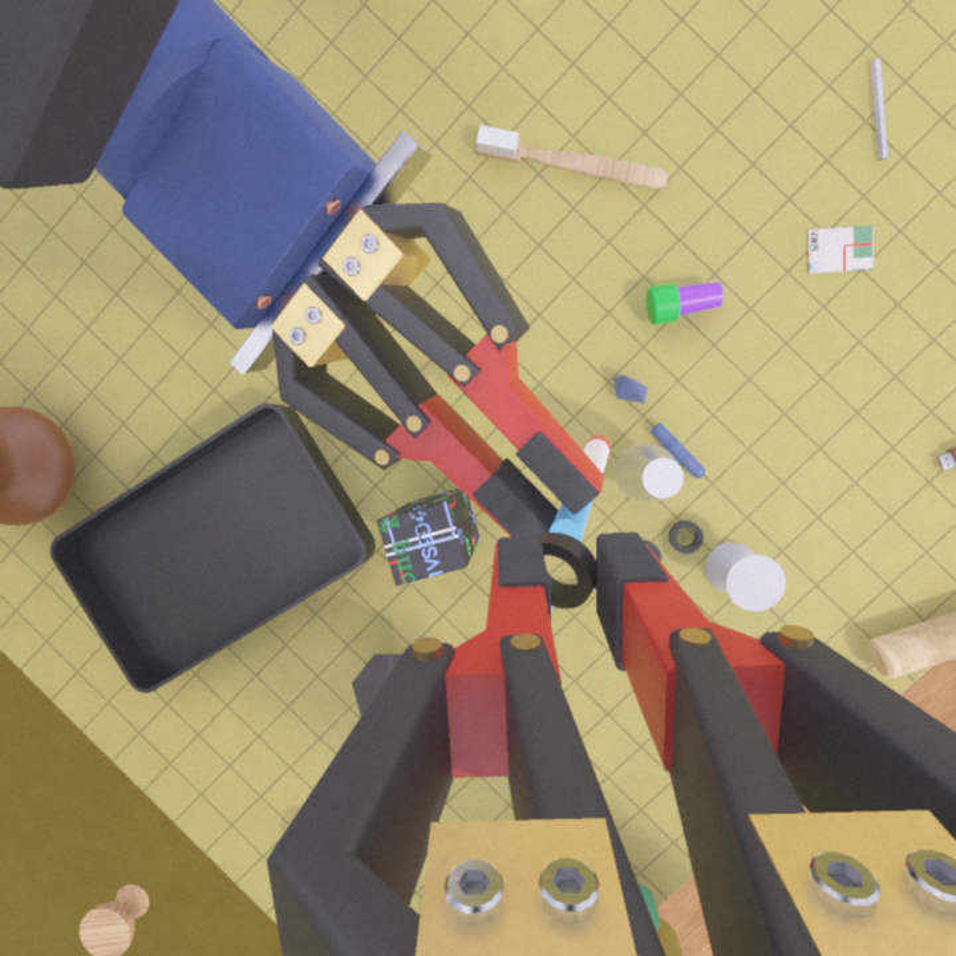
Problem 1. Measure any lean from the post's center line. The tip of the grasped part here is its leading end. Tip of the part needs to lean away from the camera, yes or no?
Yes

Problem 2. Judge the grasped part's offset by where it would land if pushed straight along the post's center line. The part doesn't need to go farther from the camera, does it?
Yes, it does.

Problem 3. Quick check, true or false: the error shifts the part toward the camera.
True

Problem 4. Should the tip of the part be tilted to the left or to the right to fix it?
The tip should be tilted to the left.

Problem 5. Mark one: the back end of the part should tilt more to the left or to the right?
right

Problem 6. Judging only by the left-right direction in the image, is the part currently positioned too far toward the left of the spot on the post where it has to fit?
No
